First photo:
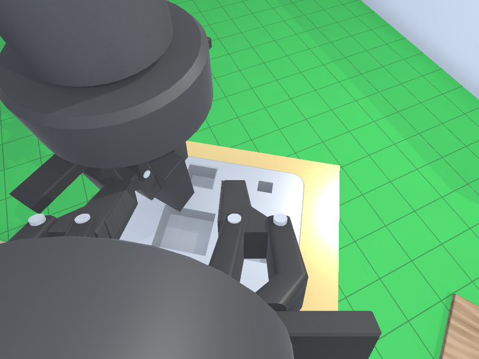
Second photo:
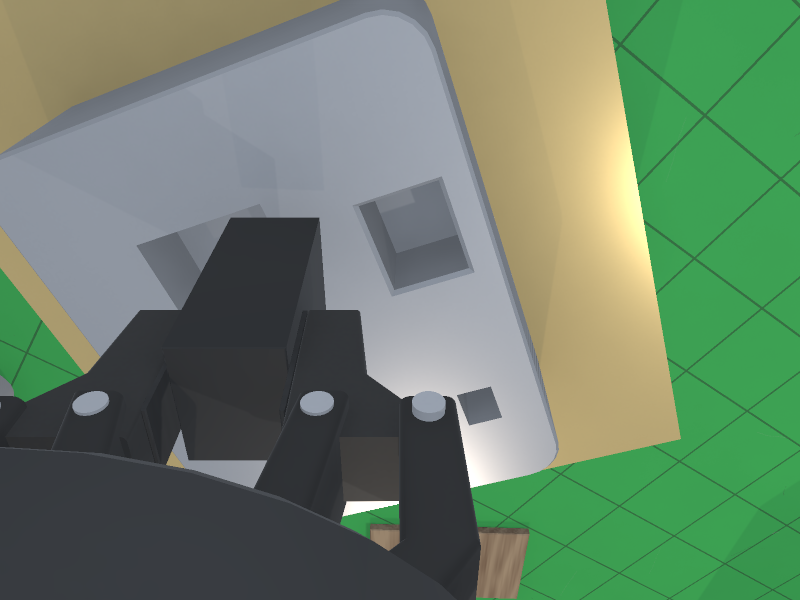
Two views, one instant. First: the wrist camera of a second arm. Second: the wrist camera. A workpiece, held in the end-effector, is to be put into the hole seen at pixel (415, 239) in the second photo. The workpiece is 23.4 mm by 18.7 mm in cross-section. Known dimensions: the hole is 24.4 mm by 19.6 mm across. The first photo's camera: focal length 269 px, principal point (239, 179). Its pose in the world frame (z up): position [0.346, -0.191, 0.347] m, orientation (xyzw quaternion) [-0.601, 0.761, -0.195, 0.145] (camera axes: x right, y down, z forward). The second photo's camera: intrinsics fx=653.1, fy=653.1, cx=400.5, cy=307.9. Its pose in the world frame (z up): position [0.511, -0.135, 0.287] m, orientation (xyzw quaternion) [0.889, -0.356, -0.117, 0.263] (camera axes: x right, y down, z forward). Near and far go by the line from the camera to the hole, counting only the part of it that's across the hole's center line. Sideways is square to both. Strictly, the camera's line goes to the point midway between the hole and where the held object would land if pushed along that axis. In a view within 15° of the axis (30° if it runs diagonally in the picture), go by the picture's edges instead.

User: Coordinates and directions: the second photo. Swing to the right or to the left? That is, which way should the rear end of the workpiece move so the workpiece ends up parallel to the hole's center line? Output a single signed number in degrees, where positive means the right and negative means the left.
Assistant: -1
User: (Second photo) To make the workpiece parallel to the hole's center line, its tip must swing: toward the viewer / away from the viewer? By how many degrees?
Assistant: 2 degrees toward
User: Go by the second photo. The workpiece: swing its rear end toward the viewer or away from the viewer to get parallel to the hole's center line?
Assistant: away
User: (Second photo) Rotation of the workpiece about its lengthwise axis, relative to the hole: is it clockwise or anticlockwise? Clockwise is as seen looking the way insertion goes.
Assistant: clockwise
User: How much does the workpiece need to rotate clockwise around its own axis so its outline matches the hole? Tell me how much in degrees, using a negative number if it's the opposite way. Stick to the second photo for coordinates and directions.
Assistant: -20
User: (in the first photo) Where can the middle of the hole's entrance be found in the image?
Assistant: (200, 175)
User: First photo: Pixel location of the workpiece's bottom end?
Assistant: (174, 195)
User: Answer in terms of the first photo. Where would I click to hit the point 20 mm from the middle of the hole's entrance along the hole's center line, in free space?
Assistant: (197, 163)
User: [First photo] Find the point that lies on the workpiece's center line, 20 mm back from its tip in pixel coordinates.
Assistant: (168, 182)
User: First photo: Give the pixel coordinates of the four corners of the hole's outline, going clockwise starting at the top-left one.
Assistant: (189, 163), (216, 168), (211, 188), (183, 183)
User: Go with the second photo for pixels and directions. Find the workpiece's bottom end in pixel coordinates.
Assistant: (280, 266)
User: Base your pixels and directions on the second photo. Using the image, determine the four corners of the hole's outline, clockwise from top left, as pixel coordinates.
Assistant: (358, 208), (438, 181), (469, 270), (394, 292)
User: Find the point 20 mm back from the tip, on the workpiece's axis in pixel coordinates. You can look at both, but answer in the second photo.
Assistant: (264, 315)
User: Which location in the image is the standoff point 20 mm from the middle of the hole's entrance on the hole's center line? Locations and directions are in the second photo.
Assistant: (415, 283)
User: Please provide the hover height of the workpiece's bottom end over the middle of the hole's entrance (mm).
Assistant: 14.7
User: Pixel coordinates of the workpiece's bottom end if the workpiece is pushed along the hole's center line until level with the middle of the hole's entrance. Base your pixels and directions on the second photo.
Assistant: (291, 235)
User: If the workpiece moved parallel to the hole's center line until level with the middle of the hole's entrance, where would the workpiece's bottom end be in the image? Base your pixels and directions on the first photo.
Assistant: (178, 202)
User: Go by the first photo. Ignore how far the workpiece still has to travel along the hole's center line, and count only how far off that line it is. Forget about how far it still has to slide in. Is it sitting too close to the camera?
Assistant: Yes
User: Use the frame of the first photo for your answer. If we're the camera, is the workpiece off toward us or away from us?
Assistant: toward us
